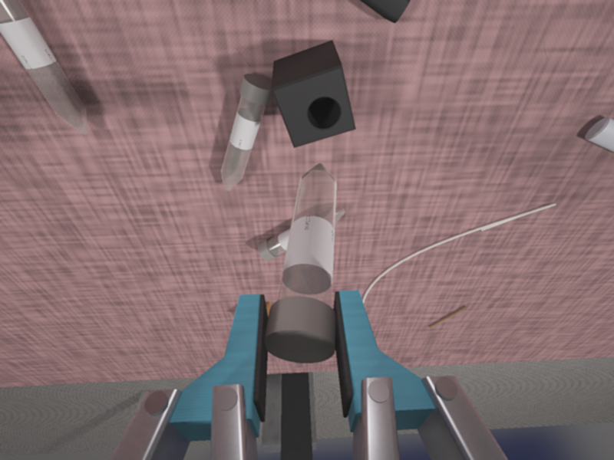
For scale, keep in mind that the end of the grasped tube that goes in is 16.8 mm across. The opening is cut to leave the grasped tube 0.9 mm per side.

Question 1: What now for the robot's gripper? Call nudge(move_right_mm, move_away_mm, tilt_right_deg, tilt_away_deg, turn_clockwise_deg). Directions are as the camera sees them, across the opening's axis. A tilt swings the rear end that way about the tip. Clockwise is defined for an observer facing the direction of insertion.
nudge(6.5, -5.1, 8, 1, 0)
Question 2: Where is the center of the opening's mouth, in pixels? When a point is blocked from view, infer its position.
[324, 114]
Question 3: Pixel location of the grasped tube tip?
[319, 167]
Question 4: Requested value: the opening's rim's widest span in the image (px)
33
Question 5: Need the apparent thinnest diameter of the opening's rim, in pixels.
31
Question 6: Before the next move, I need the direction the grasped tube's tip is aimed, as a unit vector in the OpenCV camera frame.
[0.09, -0.70, 0.71]
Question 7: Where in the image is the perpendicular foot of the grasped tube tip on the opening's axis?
[331, 155]
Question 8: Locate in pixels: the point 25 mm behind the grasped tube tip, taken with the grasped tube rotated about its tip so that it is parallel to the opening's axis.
[324, 199]
